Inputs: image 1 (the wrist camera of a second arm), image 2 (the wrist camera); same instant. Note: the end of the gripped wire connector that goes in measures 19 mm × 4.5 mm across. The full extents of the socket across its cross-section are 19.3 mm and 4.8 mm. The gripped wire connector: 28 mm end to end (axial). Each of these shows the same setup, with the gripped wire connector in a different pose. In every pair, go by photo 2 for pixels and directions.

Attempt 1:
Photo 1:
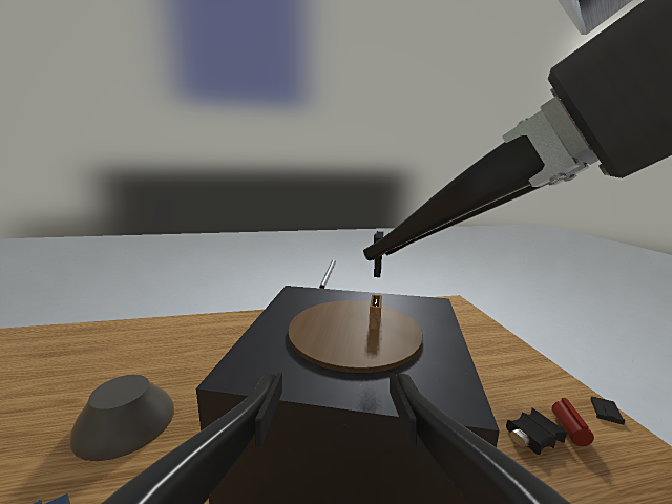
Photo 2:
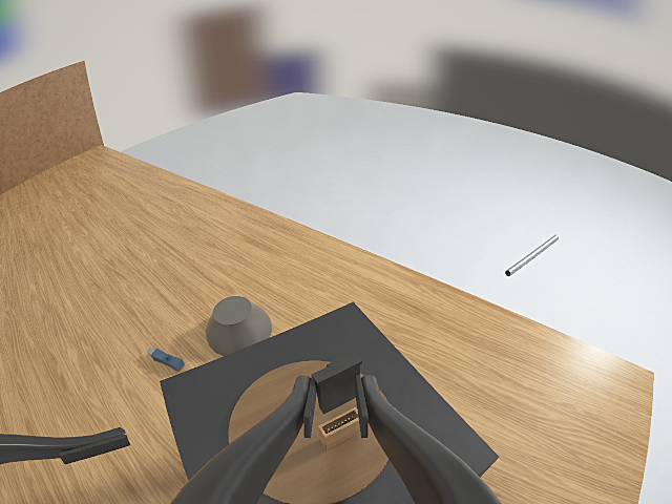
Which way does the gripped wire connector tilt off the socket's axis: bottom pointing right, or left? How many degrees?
0°
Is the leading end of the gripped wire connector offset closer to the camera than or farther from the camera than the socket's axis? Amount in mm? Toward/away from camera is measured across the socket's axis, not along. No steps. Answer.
0.0 mm
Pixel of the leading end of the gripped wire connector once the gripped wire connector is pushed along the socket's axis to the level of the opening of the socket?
[340, 421]
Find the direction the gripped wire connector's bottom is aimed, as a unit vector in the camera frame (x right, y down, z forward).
[0.04, 0.81, 0.59]

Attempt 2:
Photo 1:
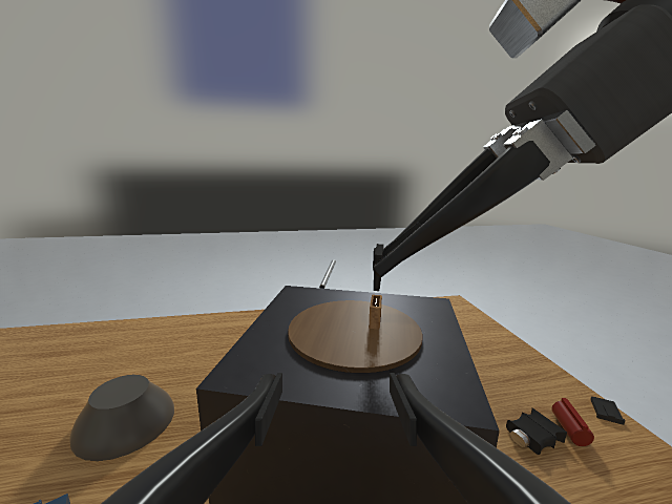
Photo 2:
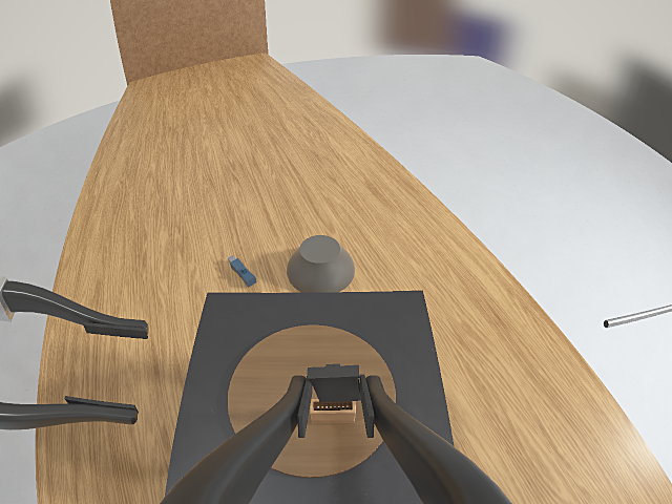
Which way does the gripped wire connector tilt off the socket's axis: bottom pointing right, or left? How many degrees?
7° right
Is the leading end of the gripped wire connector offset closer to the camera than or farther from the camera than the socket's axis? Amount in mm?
0.1 mm farther
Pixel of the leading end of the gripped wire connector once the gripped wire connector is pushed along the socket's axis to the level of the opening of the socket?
[340, 405]
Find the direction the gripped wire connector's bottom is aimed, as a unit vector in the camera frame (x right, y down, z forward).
[0.12, 0.71, 0.70]

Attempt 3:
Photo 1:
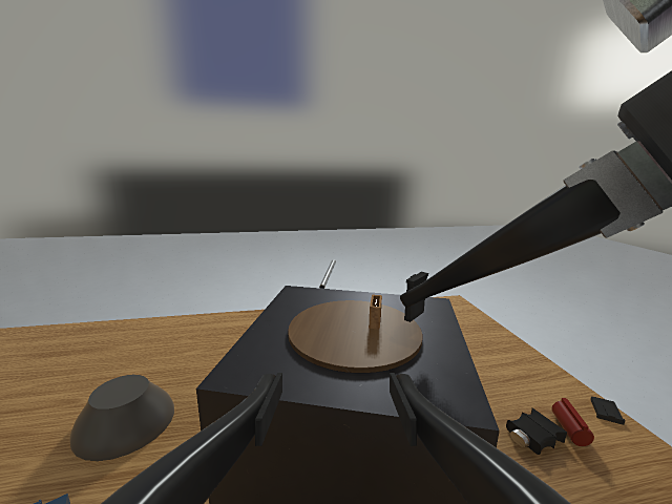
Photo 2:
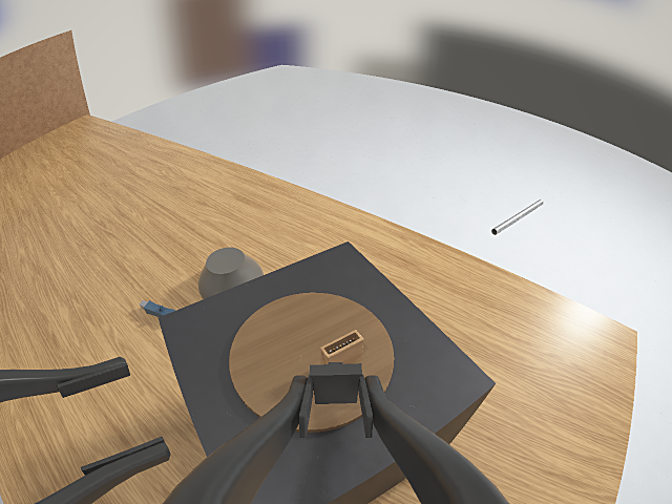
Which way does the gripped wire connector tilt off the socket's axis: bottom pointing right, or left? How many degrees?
0°
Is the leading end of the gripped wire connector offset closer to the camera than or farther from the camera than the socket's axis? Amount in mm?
32.4 mm closer
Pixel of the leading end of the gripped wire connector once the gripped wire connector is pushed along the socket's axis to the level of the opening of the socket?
[336, 399]
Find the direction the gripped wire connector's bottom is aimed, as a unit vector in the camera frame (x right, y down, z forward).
[0.00, 0.76, 0.64]

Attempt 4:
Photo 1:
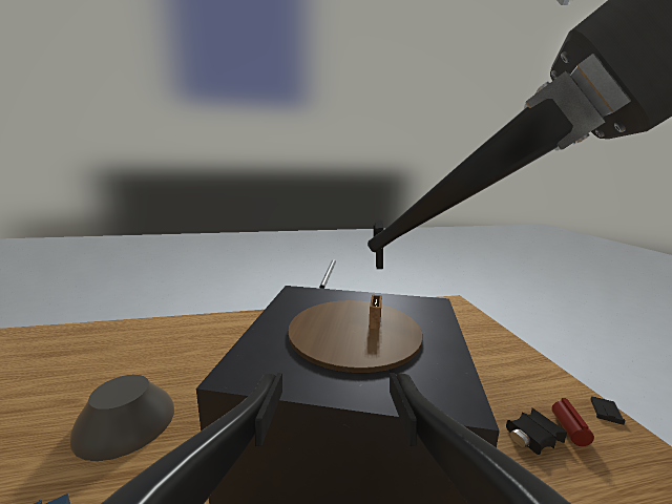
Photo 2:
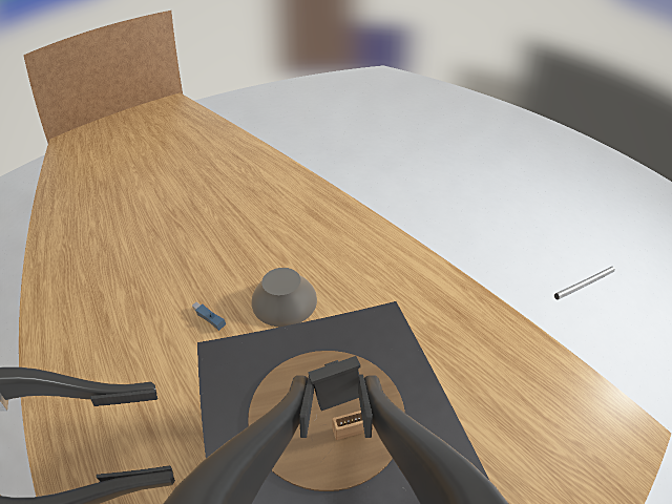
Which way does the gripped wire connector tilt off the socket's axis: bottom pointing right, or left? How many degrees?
5° right
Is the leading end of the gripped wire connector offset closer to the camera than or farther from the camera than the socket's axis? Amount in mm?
4.1 mm closer
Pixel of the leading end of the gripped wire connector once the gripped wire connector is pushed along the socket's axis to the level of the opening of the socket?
[338, 424]
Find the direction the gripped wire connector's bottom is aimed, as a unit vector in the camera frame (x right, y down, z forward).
[0.08, 0.78, 0.62]
